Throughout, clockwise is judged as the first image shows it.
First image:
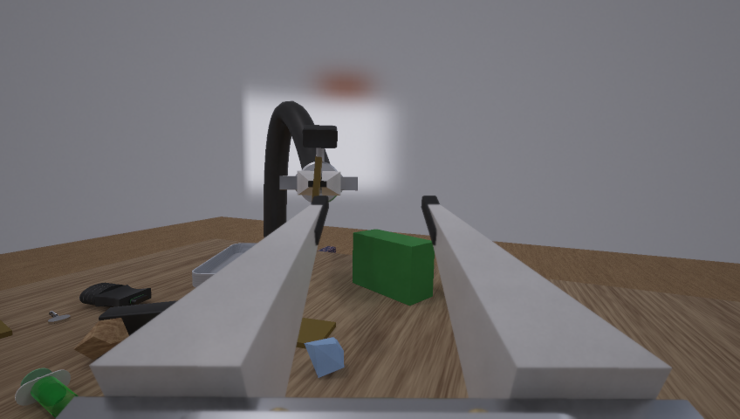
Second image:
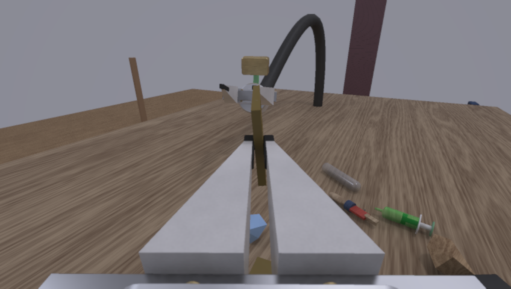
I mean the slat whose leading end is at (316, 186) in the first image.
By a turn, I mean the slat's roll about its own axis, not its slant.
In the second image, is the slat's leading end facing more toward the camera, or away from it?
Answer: Away

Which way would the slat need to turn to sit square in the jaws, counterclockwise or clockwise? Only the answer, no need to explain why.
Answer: Counterclockwise
